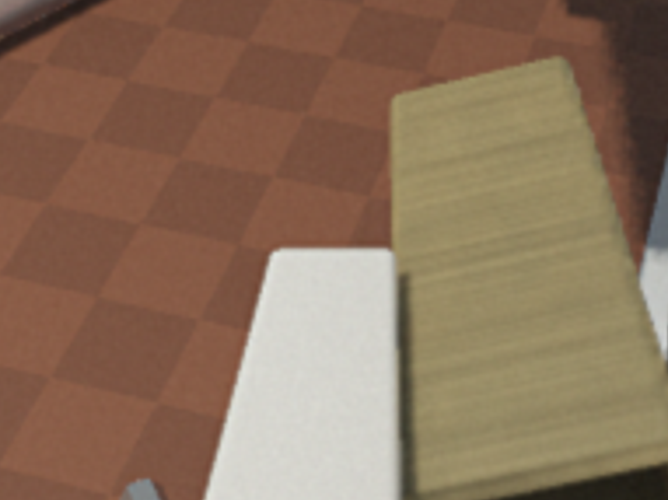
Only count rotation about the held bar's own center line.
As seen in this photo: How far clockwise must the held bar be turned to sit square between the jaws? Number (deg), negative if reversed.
+14
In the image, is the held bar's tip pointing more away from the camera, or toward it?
Away
